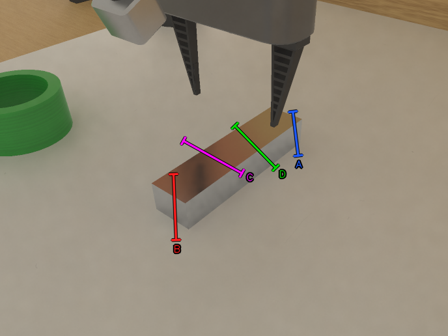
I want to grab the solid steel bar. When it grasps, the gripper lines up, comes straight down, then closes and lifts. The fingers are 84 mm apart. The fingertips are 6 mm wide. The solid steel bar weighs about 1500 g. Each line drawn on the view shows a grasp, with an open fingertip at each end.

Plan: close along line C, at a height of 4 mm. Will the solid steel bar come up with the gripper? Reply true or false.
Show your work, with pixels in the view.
Open fingertips: (183, 140) and (241, 173)
Way in: a finger hits the solid steel bar at (239, 153).
Answer: false
